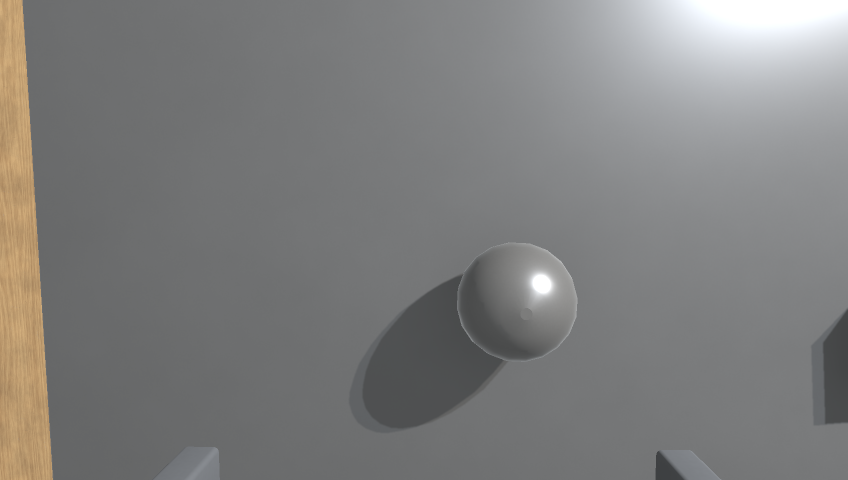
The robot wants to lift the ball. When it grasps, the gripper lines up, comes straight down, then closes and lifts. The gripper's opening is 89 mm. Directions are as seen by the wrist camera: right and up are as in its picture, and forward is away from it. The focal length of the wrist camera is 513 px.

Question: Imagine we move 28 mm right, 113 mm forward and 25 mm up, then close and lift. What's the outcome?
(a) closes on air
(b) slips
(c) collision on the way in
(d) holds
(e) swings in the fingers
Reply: d
